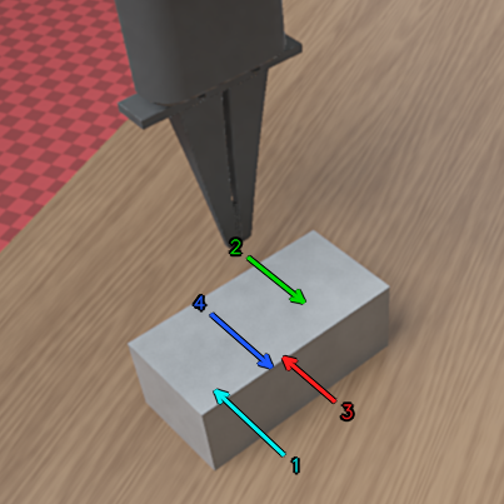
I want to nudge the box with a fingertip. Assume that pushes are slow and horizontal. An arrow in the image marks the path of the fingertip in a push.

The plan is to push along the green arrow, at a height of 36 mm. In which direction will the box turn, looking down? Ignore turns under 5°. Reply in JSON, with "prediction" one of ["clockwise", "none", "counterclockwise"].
{"prediction": "clockwise"}
